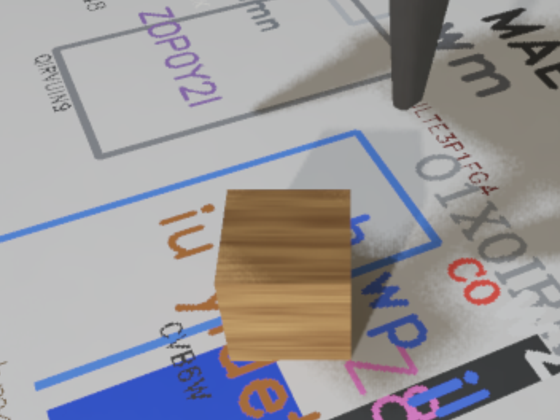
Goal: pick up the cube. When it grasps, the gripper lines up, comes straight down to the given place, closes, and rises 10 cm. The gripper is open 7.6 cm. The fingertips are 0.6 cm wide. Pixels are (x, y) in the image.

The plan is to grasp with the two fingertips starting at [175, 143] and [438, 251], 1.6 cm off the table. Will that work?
No
